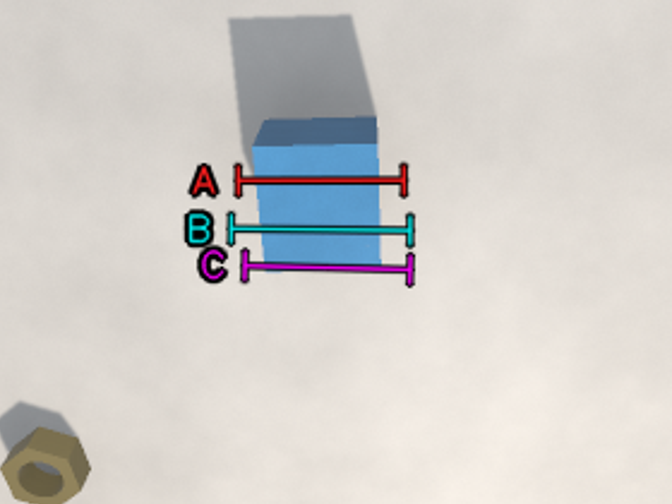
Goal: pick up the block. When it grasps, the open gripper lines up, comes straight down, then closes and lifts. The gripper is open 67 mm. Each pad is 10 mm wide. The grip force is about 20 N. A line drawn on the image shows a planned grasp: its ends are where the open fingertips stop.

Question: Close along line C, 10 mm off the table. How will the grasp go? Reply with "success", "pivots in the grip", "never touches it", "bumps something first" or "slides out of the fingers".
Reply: never touches it
